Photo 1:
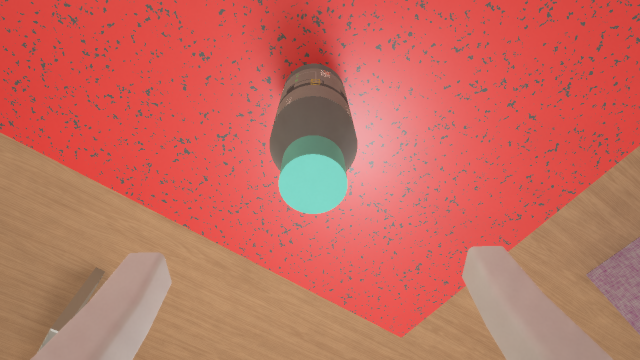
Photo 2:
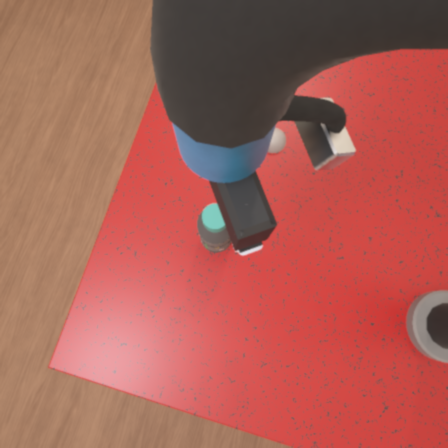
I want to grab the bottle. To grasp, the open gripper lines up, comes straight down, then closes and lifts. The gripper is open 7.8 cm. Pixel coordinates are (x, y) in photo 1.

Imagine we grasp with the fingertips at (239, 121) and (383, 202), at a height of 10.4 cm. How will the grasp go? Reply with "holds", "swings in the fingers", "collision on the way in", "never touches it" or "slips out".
holds
